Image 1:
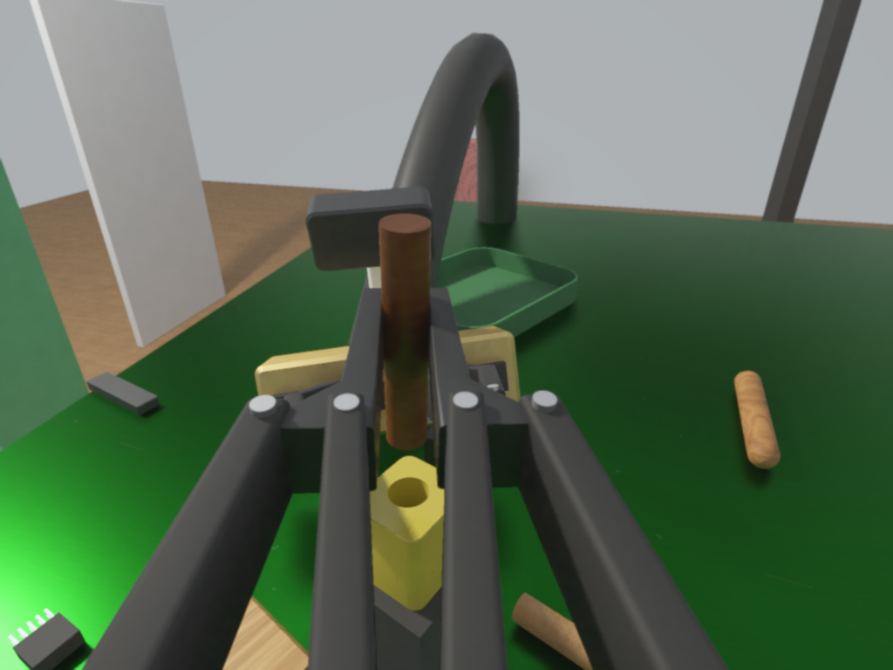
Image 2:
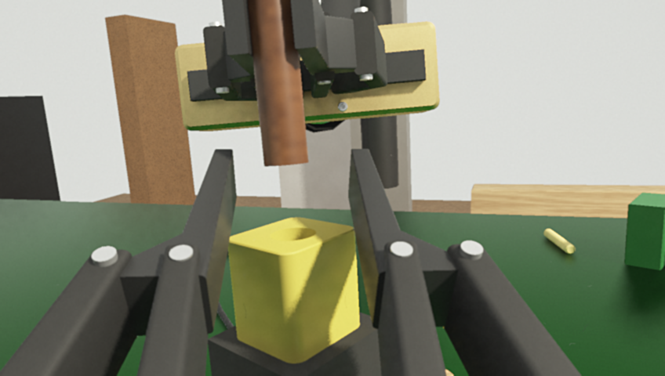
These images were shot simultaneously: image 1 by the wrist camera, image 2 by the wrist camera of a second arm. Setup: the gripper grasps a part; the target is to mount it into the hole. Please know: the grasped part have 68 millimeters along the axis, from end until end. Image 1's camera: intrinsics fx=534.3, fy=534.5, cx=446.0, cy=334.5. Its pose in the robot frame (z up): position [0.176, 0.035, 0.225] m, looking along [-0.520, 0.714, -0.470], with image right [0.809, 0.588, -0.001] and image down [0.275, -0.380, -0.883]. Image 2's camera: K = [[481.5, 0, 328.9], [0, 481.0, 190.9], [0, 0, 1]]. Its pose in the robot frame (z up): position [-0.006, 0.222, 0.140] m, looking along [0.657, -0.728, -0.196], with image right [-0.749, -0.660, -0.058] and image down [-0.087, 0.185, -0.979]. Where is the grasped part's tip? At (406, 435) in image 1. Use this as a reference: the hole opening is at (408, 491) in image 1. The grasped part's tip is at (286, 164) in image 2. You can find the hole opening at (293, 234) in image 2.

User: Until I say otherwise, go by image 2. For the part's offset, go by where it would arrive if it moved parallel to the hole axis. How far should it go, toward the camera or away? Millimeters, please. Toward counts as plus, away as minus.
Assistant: -2 mm

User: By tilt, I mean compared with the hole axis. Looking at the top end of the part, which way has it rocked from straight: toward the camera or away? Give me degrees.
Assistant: Away from the camera, 5.0°

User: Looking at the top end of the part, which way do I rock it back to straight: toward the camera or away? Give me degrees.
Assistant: Toward the camera, 5.0°

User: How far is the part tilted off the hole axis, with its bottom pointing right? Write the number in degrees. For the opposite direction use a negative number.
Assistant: 1.1

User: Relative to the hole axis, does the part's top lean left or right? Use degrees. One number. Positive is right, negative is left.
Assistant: -1.1

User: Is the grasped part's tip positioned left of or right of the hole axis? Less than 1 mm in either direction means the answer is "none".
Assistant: none

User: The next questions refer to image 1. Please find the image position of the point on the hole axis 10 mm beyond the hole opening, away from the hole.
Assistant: (407, 467)

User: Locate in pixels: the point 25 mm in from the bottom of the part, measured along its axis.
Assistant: (406, 369)

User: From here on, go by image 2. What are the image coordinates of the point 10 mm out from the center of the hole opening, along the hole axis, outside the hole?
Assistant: (290, 200)

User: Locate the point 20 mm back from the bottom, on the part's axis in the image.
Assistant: (279, 90)

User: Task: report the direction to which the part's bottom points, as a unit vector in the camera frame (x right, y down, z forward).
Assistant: [0.09, 0.99, 0.11]

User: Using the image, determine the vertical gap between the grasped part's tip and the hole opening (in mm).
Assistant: 21

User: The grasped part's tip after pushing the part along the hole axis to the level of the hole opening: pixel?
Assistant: (291, 236)

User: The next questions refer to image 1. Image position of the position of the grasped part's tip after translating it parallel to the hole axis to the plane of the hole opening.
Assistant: (409, 486)

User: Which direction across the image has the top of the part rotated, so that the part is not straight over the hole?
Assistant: Right

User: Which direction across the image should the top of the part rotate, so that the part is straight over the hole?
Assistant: Left
